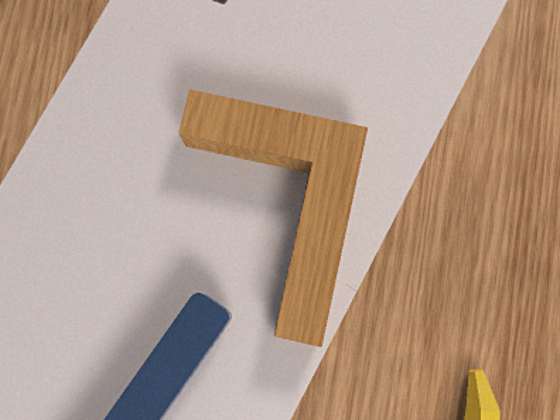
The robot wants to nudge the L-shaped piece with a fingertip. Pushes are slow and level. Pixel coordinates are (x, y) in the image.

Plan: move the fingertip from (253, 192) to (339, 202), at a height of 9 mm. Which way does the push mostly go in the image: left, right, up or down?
right

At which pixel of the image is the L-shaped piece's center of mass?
(293, 194)

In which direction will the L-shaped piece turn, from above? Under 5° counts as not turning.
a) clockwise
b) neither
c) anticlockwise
b
